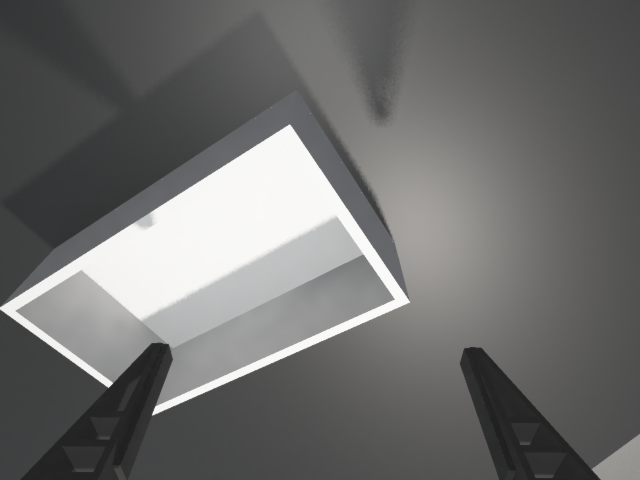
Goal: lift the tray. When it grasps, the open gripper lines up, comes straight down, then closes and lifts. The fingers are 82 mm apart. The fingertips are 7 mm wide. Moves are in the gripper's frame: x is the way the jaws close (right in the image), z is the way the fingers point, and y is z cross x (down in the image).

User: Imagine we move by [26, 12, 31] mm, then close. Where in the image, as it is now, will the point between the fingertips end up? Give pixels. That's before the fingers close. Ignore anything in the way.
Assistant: [388, 309]

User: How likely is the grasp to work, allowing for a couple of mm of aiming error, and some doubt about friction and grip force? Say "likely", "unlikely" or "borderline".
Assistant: unlikely
